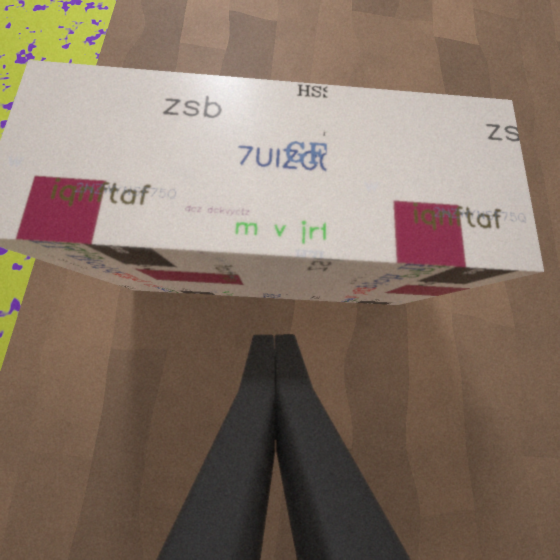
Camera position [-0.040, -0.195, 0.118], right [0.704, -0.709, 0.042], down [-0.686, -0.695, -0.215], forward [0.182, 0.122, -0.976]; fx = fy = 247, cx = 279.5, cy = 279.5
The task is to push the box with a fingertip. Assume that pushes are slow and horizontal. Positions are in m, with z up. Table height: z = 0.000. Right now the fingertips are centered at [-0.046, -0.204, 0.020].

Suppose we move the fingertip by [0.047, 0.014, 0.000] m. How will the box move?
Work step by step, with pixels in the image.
The push goes from [274, 362] to [329, 254].
In the image, it goes mostly up.
The center of mass is at [271, 221]. Projected to the push's height, it's at [270, 234].
The push's line passes right of the center of mass.
Pushing up, right of the center of mass, turns it counterclockwise.
Answer: It slides, and turns counterclockwise by about 25° (seen from above).
